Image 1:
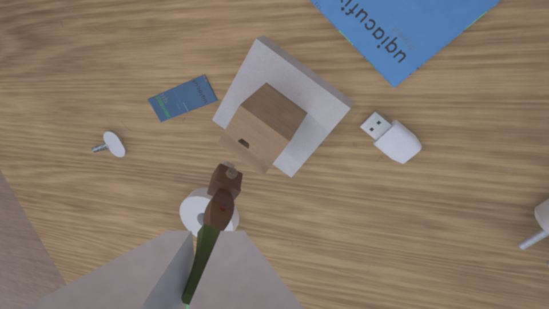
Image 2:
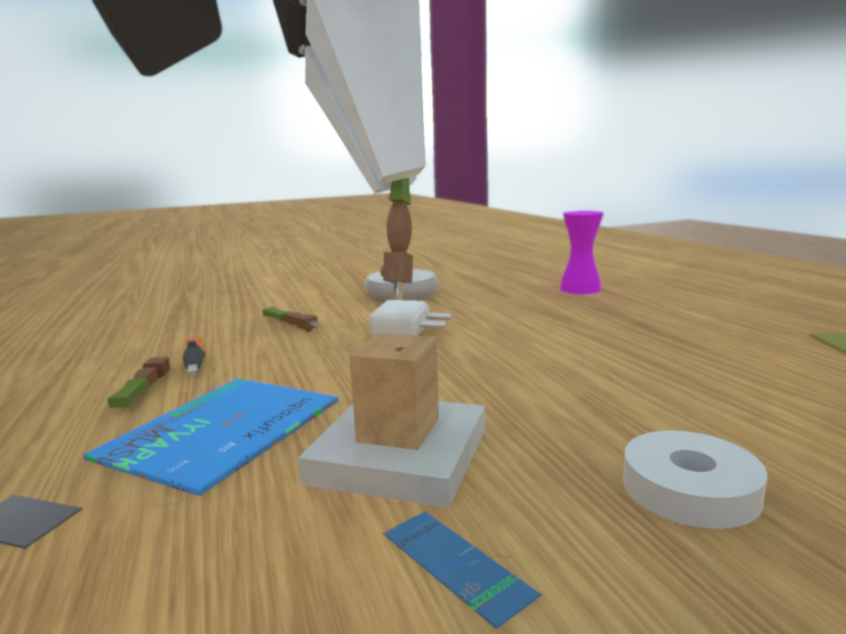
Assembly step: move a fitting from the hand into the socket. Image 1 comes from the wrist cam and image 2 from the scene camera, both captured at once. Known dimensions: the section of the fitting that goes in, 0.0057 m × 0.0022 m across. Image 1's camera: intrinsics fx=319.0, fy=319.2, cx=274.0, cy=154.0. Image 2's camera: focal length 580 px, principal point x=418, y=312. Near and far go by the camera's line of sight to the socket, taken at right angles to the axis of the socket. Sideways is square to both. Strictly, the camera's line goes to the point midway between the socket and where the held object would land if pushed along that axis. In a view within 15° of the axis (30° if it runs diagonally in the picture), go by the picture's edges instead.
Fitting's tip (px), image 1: x=229, y=164
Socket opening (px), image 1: x=244, y=143
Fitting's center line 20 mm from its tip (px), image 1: x=222, y=197
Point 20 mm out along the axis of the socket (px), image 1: x=226, y=163
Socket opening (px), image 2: x=399, y=348
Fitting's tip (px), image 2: x=397, y=299
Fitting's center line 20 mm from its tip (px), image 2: x=398, y=247
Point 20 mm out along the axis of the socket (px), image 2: x=396, y=298
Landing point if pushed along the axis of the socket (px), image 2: x=399, y=347
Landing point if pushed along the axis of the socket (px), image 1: x=246, y=144
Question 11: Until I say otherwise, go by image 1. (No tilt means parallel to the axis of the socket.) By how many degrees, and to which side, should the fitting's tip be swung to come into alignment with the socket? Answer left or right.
18 degrees, right
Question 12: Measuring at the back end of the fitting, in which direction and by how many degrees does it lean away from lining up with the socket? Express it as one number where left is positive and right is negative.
-18°
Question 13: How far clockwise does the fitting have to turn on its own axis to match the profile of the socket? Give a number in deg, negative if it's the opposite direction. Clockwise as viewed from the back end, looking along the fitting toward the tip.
-1
